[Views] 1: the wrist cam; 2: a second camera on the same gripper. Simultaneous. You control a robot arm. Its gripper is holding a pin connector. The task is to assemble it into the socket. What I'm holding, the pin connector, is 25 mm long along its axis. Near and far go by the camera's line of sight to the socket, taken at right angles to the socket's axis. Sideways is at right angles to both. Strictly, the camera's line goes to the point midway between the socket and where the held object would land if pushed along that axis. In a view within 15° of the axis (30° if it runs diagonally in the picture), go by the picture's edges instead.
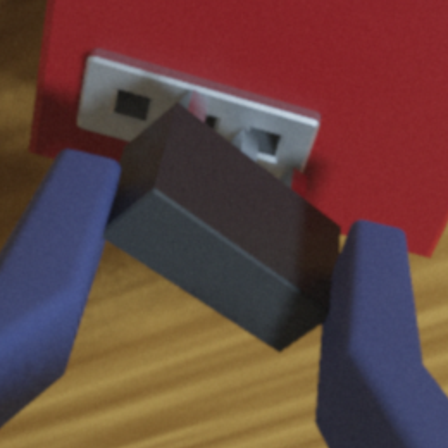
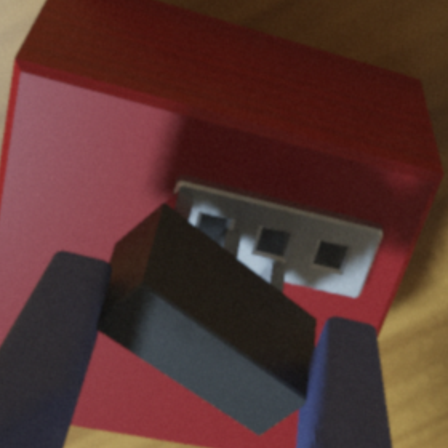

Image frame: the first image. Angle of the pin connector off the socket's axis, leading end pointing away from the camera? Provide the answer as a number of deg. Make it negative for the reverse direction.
5
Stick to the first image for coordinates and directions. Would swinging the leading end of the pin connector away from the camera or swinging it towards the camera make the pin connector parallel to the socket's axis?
towards
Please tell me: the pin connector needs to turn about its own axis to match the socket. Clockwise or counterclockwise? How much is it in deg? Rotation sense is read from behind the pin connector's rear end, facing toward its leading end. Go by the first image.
counterclockwise, 29°
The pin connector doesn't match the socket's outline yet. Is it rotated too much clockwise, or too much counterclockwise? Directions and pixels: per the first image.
It's rotated too much clockwise.
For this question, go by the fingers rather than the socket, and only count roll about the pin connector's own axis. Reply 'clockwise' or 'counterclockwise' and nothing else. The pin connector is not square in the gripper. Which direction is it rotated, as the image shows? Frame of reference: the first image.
clockwise
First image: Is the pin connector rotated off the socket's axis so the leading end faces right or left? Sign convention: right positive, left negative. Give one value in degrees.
-2
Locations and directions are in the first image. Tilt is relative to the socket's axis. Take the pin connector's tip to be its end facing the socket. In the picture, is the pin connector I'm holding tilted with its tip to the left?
Yes
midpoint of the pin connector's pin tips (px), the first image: [245, 139]
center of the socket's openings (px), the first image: [197, 126]
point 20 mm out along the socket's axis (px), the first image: [161, 244]
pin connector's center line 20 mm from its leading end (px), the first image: [226, 248]
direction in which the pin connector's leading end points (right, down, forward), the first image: [-0.08, -0.64, 0.76]
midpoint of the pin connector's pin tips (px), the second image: [228, 237]
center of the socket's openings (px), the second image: [273, 244]
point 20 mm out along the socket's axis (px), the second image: [270, 334]
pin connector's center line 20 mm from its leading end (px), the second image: [209, 338]
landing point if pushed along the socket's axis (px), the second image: [228, 236]
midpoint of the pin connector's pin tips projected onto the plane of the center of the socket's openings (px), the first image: [246, 137]
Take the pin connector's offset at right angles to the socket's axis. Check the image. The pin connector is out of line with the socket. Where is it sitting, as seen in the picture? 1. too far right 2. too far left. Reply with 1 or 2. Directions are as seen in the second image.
2
